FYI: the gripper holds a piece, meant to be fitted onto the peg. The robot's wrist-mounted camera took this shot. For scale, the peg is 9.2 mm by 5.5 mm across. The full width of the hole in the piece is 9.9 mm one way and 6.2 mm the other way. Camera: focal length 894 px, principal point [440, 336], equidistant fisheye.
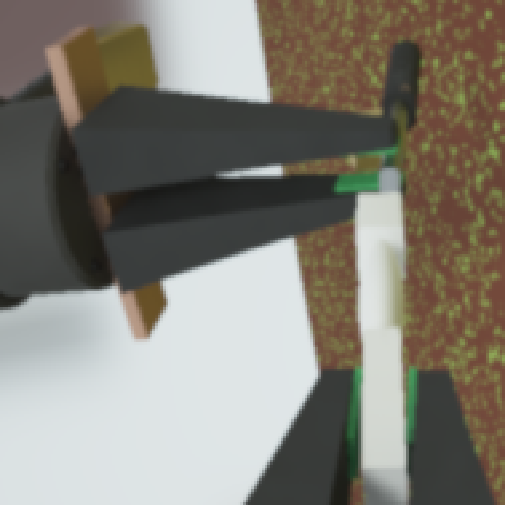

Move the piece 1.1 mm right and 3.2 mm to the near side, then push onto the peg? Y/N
No. That move goes the wrong way. Tilt the piece's tail end 4° left, pivoting on its leading end. Shift the piece 1.1 mm right and 3.2 mm to the far side. Then push it straight on.
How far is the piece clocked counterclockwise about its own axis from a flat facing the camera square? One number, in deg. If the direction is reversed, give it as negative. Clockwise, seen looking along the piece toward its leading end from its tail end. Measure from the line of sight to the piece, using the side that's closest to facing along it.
+1
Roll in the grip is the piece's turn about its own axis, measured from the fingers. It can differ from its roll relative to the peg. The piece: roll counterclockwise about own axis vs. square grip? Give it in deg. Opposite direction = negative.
0
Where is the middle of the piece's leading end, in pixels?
[380, 219]
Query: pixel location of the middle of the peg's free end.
[389, 183]
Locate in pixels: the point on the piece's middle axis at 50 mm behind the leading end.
[382, 335]
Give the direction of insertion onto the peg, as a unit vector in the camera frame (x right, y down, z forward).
[0.00, -0.57, 0.82]
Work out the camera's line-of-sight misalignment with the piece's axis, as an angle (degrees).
28°
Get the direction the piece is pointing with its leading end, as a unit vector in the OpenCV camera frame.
[-0.06, -0.58, 0.82]
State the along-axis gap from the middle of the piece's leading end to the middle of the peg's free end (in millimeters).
28.0 mm
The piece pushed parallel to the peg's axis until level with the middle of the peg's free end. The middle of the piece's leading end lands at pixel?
[387, 172]
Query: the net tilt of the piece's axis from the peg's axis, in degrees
4°
